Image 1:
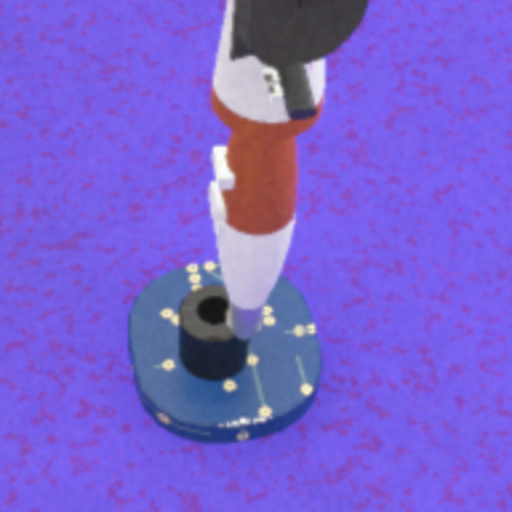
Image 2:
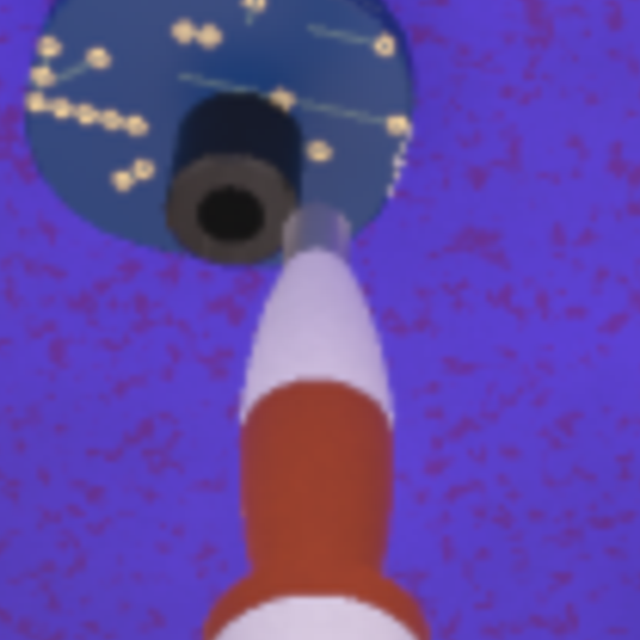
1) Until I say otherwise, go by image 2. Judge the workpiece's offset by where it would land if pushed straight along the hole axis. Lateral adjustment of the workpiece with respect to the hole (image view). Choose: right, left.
Left

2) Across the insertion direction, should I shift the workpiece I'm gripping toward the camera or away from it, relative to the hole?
I should shift it away from the camera.

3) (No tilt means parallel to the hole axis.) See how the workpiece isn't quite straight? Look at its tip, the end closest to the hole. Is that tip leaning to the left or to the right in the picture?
Left

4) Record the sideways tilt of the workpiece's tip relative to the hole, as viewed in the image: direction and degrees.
Left, 2°

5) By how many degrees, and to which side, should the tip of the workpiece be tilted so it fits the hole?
2° to the right
